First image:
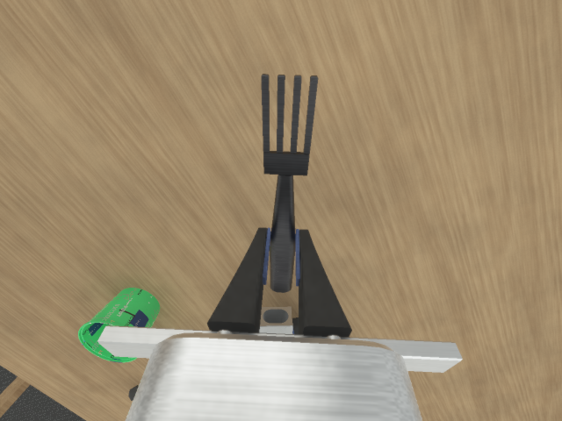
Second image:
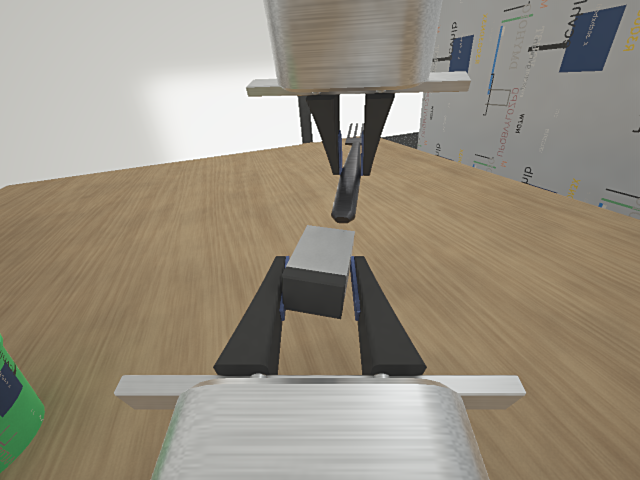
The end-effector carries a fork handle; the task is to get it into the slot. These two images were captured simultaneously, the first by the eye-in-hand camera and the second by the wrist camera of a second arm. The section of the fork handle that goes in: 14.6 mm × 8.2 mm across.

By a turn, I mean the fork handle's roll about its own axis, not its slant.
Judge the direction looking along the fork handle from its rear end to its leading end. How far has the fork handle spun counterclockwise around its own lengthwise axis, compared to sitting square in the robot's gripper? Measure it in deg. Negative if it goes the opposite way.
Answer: 0.0
